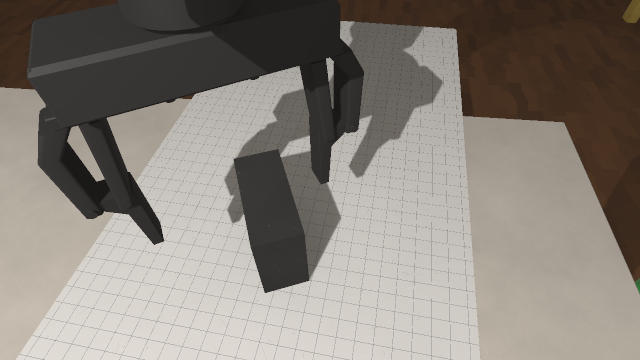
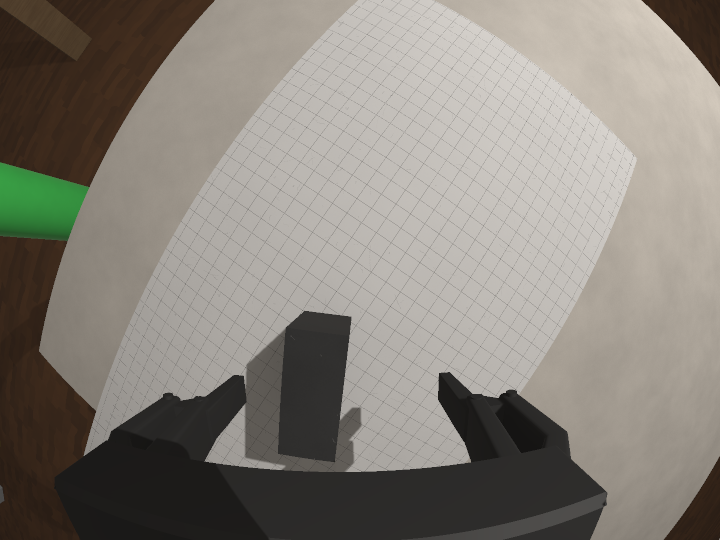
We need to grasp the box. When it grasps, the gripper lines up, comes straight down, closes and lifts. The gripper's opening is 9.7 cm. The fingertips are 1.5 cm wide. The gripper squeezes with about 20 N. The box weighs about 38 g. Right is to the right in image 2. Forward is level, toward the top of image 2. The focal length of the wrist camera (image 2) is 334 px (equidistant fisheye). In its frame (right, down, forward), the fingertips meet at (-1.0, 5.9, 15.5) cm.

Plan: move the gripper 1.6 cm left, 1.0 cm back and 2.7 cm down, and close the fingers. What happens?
It's held firmly, and lifts cleanly.

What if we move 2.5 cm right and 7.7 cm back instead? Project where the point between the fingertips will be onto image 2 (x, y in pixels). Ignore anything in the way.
(386, 508)

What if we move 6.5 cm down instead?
(345, 355)

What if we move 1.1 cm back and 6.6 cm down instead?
(345, 370)

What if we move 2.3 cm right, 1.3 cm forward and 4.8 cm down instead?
(380, 343)

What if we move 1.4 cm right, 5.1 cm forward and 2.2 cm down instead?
(368, 284)

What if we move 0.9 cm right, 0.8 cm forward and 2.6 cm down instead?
(359, 360)

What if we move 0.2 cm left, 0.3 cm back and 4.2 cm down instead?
(341, 370)

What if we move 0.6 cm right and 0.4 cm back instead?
(352, 399)
